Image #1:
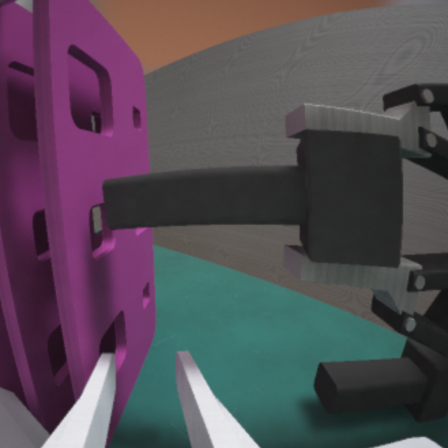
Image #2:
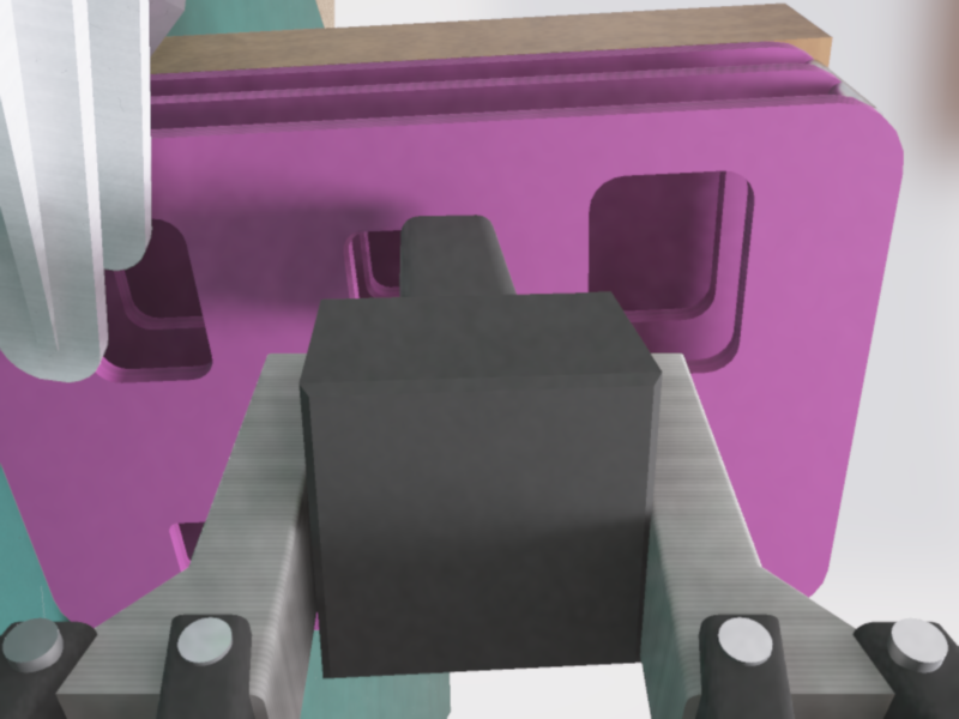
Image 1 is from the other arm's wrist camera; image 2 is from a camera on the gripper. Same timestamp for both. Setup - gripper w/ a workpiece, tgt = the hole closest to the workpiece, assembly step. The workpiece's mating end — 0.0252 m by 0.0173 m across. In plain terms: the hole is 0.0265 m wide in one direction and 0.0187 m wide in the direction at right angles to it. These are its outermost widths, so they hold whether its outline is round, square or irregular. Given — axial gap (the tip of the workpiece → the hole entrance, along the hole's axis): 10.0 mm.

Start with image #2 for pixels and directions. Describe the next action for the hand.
Tilt the workpiece's back end 2.7° to the left and 9.7° further from the camera, pivoting on its leading end. Turn it 3.0° anticlockwise, as seen from its back end. Move the workpiece 9.2 mm to the left and 8.9 mm further from the camera. Then slide it straight in.
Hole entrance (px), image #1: (103, 229)
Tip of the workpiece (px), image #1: (121, 203)
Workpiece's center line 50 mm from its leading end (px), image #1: (266, 194)
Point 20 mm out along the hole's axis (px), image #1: (153, 228)
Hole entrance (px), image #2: (399, 292)
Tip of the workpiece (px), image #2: (448, 280)
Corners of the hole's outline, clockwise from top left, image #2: (345, 234), (441, 230), (450, 346), (361, 351)
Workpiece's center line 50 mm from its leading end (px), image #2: (463, 386)
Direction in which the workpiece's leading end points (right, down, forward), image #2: [-0.07, -0.37, 0.93]
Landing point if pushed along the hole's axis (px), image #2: (449, 257)
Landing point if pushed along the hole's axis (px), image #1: (94, 204)
